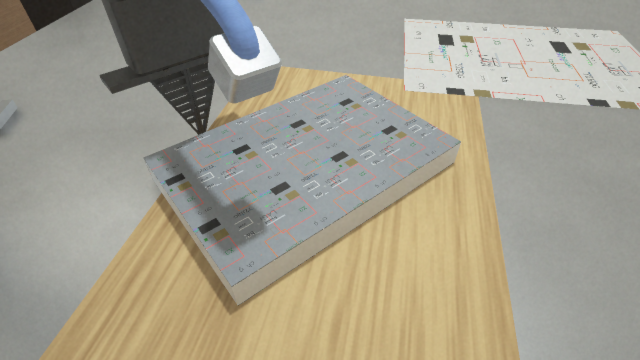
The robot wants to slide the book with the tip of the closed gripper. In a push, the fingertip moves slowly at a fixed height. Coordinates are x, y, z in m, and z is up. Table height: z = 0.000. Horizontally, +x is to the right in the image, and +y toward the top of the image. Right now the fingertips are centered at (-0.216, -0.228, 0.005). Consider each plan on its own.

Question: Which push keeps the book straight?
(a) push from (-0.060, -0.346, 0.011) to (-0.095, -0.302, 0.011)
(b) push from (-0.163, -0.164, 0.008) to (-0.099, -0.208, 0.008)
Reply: (a)
